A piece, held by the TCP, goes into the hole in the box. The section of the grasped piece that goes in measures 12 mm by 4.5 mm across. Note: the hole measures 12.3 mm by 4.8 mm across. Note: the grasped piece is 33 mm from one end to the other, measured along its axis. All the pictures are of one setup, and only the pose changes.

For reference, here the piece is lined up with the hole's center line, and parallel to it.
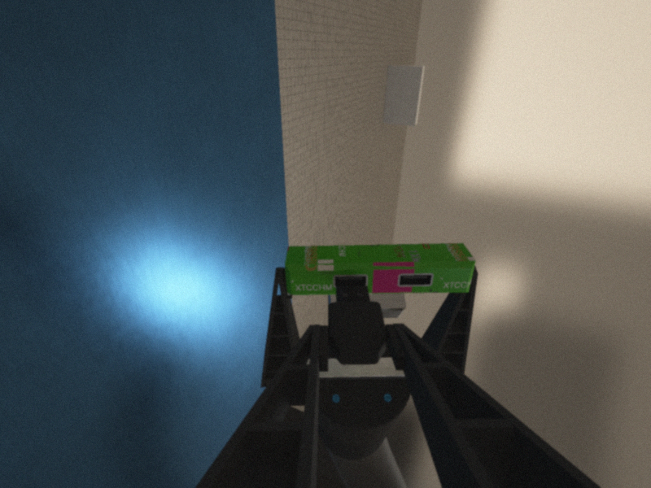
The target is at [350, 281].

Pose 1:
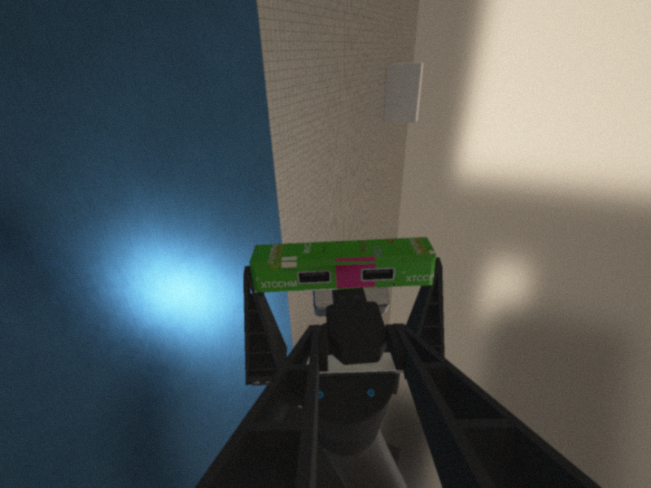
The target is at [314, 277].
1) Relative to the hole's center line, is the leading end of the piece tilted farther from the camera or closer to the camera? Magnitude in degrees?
Farther, 3°
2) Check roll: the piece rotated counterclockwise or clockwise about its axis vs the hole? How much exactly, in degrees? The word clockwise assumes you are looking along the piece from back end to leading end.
0°
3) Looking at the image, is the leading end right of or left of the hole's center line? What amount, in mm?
Right, 12.9 mm
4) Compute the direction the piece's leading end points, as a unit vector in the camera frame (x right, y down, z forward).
[-0.06, -0.44, 0.90]

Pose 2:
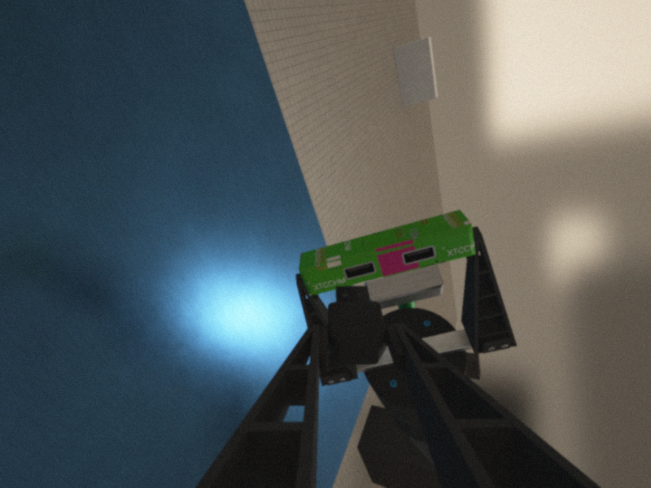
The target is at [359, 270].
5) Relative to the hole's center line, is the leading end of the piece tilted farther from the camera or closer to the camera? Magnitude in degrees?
Closer, 1°
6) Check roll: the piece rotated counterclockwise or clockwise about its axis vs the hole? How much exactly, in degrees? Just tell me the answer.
Clockwise, 17°
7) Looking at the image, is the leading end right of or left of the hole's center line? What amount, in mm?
Left, 4.2 mm
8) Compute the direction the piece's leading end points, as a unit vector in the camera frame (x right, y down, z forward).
[0.00, -0.49, 0.87]

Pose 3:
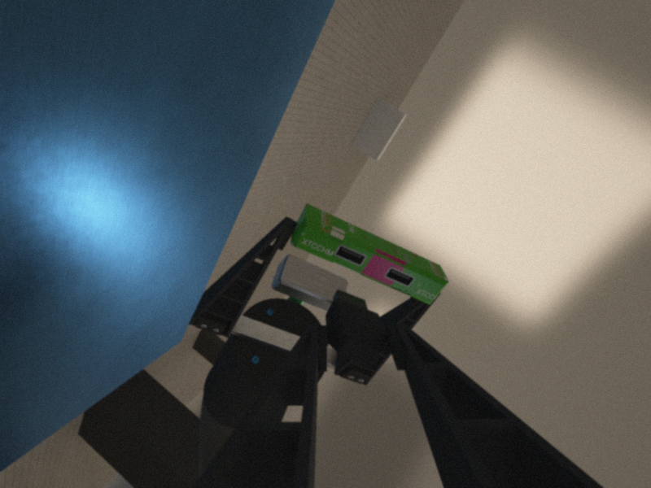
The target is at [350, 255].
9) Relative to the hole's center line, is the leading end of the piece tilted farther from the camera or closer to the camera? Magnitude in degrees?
Farther, 9°
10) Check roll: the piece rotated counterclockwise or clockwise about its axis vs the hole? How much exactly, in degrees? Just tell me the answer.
Counterclockwise, 2°
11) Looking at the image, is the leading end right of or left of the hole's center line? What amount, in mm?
Left, 2.7 mm
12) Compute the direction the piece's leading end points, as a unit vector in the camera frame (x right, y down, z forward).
[-0.04, -0.34, 0.94]

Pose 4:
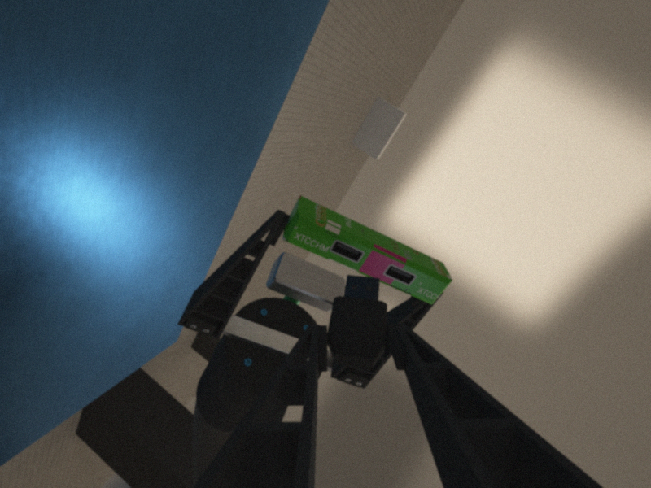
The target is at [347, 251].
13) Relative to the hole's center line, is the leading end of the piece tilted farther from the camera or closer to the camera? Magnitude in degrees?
Closer, 12°
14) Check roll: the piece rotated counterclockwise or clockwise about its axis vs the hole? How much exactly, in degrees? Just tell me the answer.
Counterclockwise, 28°
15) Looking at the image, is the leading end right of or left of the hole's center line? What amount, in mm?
Right, 4.6 mm
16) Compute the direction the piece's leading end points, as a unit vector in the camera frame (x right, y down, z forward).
[0.17, -0.68, 0.72]
